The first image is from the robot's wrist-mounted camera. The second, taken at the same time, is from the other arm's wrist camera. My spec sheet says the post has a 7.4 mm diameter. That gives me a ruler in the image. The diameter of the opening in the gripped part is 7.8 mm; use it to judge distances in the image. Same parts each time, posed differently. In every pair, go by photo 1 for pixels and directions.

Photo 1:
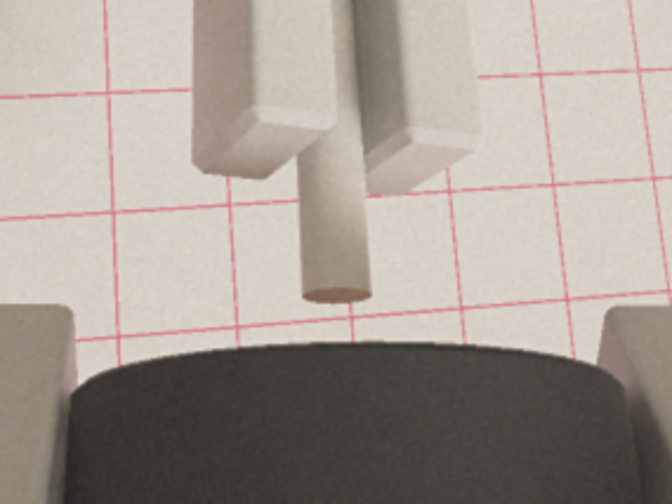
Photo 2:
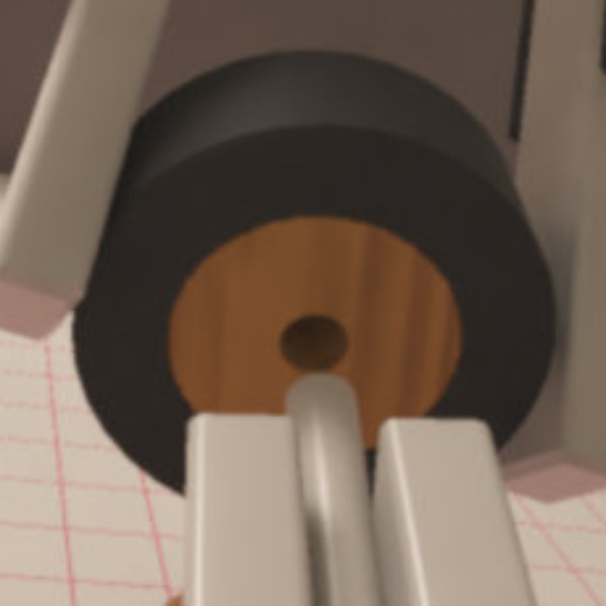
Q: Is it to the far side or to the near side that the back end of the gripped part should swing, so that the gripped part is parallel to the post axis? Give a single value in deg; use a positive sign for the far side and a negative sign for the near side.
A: 0
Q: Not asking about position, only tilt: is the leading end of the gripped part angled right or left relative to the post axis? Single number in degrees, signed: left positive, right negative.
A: 0
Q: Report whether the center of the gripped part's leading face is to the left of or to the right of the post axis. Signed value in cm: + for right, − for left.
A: 0.0
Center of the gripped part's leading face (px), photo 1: (341, 394)
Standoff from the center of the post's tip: 1.0 cm

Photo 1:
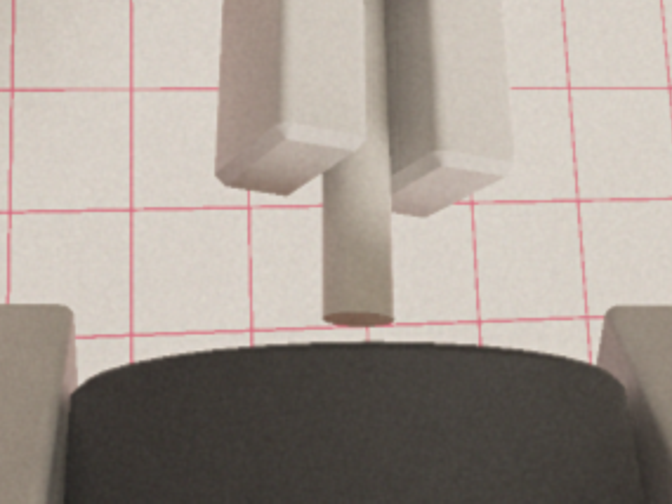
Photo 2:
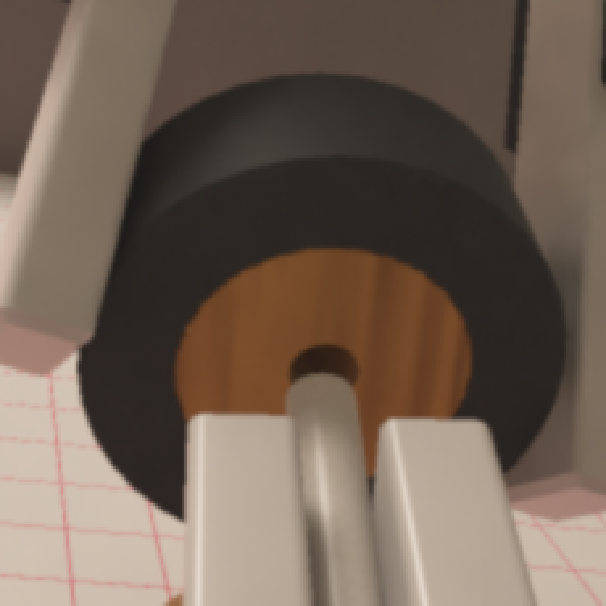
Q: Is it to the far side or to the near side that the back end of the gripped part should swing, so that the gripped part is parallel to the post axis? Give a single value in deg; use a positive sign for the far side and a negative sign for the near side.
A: 0
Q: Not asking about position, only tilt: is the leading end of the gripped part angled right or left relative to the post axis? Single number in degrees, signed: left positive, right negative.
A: 3
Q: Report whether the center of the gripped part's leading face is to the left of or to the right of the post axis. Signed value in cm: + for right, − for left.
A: -0.2
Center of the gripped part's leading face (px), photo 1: (341, 394)
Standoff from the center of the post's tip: 0.7 cm

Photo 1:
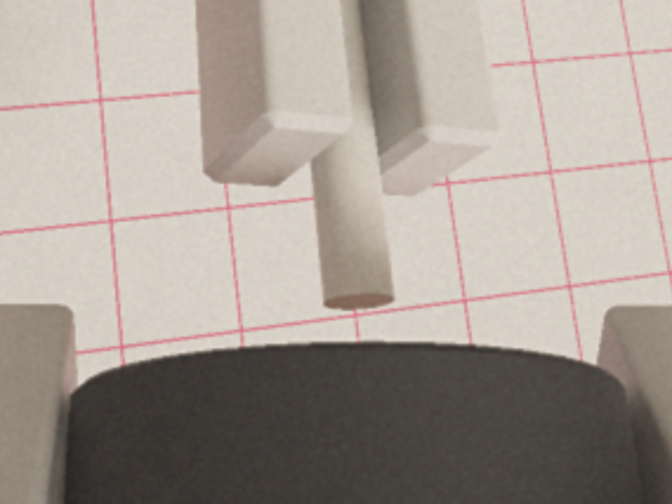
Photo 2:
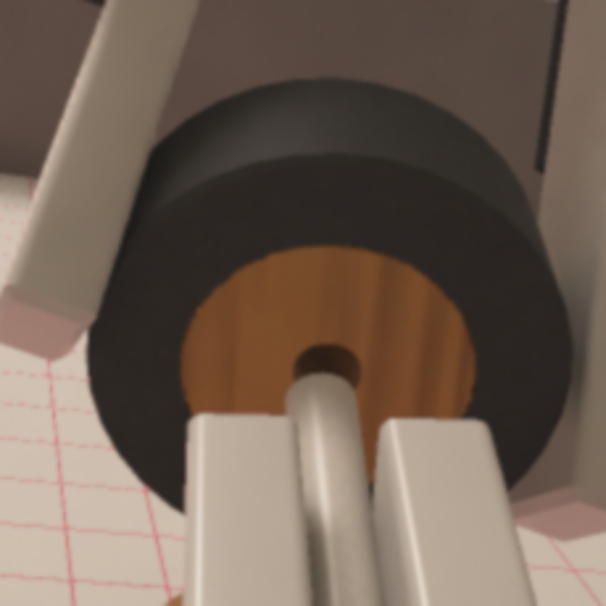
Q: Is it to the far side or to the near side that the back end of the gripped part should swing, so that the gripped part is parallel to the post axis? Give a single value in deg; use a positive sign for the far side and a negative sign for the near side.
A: 0
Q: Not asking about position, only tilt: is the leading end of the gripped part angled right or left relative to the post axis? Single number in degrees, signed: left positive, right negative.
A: -3
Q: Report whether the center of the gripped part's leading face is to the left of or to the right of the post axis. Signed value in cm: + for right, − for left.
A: -0.3
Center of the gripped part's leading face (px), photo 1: (341, 394)
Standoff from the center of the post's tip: 0.8 cm
